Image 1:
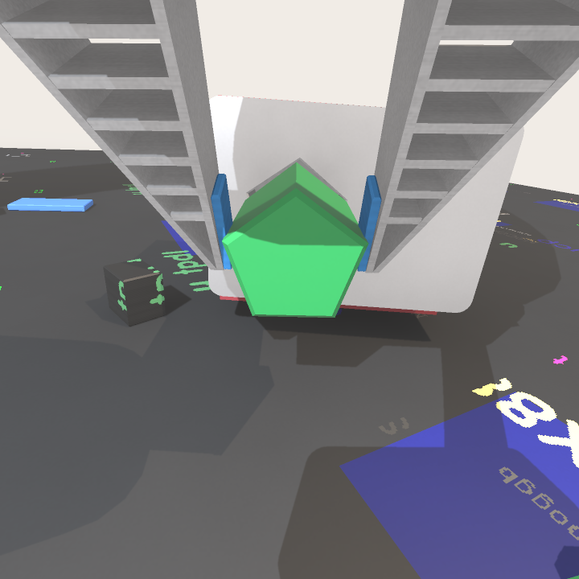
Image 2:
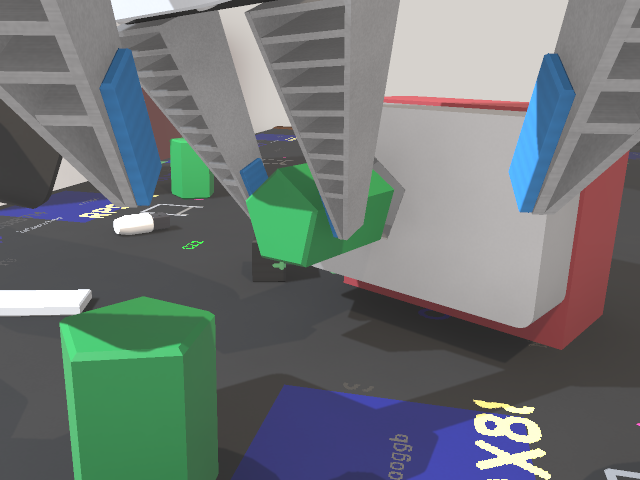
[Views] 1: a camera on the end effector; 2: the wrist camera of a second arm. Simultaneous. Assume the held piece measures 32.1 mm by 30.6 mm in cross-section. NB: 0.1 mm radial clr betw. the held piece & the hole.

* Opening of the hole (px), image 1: (295, 212)
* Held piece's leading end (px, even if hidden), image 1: (295, 215)
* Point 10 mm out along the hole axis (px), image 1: (295, 220)
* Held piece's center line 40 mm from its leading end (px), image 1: (294, 261)
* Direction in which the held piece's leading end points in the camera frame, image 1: [0.03, -0.44, 0.90]
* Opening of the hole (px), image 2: (366, 197)
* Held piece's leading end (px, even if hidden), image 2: (360, 199)
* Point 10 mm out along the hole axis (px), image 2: (349, 201)
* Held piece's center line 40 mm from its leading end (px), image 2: (284, 220)
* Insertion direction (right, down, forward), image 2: [0.66, -0.19, 0.73]
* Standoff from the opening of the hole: 0.004 m
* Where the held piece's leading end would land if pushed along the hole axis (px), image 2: (366, 197)
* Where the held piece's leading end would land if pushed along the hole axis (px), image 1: (295, 213)
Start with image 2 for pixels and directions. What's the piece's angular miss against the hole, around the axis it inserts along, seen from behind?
3.3 degrees counterclockwise
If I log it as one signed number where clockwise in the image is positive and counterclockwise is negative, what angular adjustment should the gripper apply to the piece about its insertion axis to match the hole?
3.3°
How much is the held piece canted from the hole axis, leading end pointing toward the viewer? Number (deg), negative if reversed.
0.5
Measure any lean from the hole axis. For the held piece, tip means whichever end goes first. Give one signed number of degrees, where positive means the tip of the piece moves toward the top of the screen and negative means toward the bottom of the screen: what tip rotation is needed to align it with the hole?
-1.8
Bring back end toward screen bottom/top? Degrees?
Toward screen top, 1.8°
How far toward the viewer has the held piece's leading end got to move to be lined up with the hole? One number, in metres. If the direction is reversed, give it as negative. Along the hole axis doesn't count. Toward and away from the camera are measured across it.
0.000
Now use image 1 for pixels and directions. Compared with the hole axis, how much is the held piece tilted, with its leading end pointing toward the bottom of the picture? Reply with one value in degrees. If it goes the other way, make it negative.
-1.9
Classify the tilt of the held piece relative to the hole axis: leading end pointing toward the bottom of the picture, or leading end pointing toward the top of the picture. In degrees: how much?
Up, 1.9°
